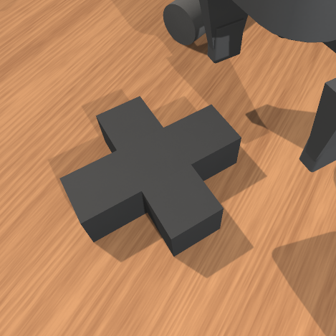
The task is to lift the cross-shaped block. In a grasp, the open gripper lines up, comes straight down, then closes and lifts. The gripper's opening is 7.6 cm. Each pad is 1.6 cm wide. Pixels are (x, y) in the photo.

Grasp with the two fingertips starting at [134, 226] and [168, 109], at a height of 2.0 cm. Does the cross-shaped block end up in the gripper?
Yes.
